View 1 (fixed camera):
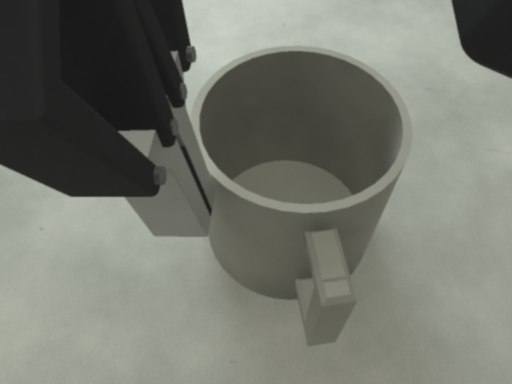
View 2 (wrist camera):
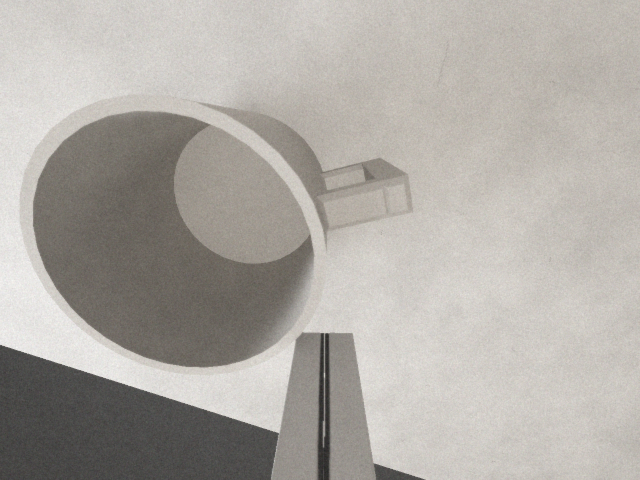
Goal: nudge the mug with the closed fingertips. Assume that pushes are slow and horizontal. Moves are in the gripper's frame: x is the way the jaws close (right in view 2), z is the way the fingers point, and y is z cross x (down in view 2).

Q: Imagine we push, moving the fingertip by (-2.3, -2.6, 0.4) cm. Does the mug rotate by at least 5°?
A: No
